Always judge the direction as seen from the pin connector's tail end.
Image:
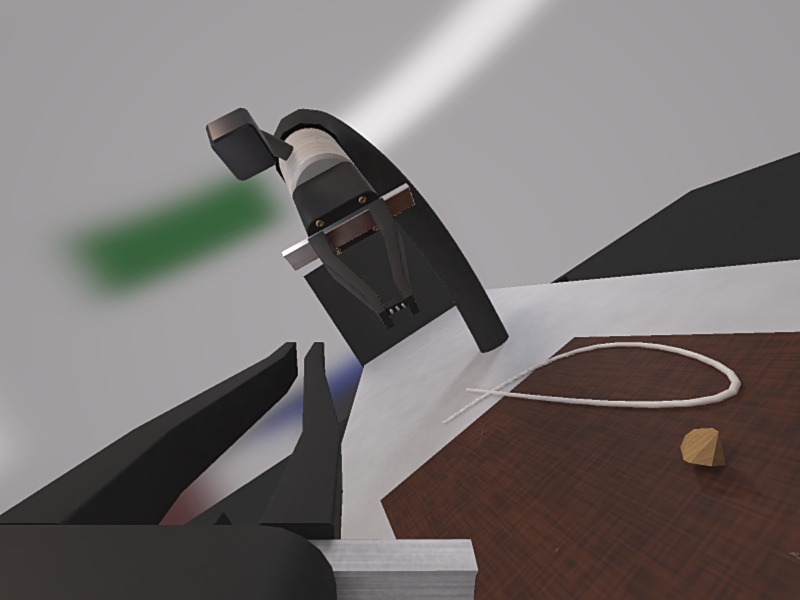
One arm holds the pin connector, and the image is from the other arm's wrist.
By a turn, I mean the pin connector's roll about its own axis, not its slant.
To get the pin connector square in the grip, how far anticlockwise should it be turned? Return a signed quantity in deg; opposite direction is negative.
-5
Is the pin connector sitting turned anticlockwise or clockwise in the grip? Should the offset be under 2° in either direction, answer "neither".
Anticlockwise
